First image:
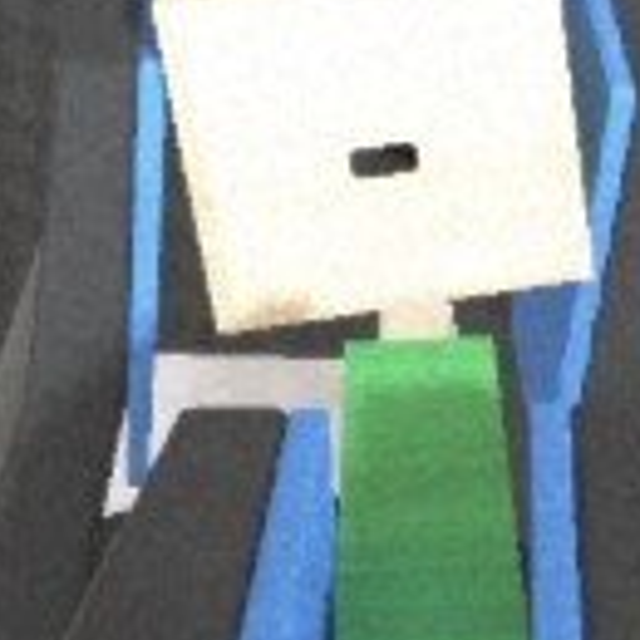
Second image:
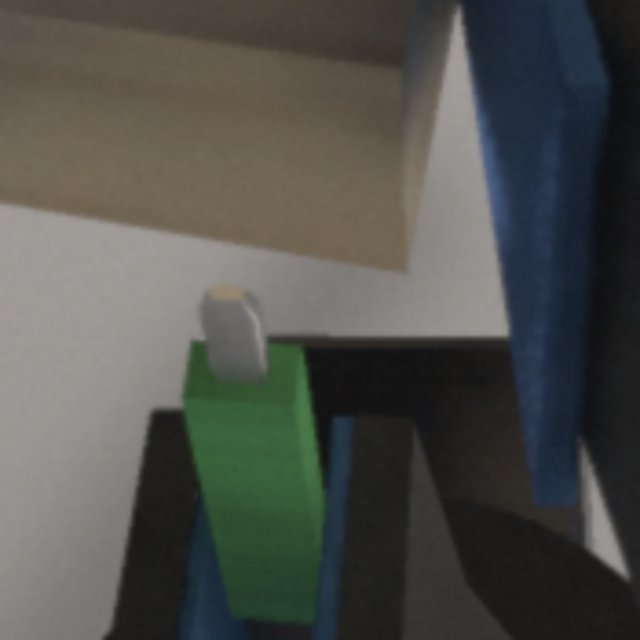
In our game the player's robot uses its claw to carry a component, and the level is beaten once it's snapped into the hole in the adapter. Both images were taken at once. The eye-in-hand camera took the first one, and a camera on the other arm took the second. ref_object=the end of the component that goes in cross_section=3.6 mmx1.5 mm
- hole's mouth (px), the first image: [383, 160]
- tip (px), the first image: [417, 305]
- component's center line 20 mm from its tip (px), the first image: [424, 481]
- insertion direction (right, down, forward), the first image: [-0.11, -0.40, 0.91]
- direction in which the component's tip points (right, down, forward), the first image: [-0.09, -0.36, 0.93]
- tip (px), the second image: [226, 292]
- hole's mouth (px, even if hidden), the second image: [232, 92]
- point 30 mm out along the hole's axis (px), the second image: [266, 398]
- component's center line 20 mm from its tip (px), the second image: [258, 461]
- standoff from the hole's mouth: 0.0155 m
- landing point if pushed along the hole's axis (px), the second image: [205, 121]
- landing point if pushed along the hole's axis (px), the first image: [405, 193]
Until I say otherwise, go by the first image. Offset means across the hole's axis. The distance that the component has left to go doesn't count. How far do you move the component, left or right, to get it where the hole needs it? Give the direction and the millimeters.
1.1 mm left
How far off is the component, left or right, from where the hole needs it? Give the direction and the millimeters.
1.1 mm right
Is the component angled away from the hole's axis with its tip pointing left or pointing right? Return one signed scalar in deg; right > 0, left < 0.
1
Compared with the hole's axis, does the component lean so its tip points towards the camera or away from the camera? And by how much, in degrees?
2 degrees away
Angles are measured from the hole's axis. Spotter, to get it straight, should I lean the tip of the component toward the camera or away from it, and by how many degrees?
Toward the camera, 2°
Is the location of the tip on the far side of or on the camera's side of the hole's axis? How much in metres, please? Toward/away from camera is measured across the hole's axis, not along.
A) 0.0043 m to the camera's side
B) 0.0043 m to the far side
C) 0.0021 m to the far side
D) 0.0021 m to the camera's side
C
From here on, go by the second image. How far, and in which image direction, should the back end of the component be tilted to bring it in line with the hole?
2° to the left
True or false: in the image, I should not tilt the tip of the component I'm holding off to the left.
True
